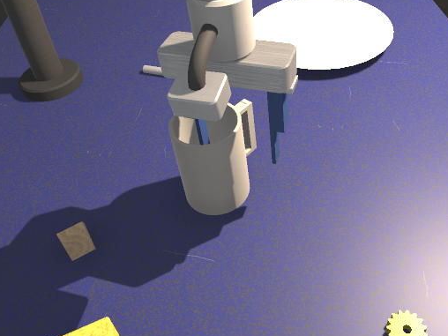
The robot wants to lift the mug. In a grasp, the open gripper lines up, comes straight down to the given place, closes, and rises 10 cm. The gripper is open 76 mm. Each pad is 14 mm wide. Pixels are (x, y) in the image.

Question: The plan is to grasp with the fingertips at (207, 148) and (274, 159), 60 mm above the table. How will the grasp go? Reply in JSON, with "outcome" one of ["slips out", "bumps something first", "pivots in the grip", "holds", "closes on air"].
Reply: {"outcome": "holds"}
